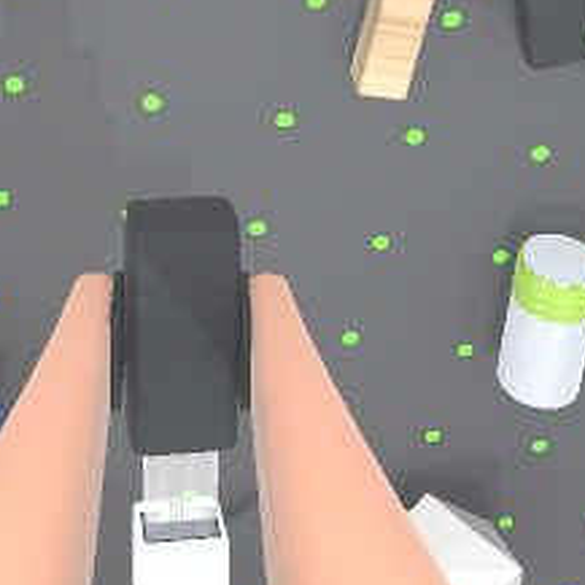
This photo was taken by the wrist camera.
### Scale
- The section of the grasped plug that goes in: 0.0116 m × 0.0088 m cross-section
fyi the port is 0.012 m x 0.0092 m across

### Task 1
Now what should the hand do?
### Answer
It's lined up and straight, so push it straight in.
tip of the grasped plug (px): (179, 509)
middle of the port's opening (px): (180, 524)
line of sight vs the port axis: 52°
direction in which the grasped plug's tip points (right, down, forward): [-0.01, 0.96, 0.27]
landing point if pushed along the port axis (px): (179, 524)
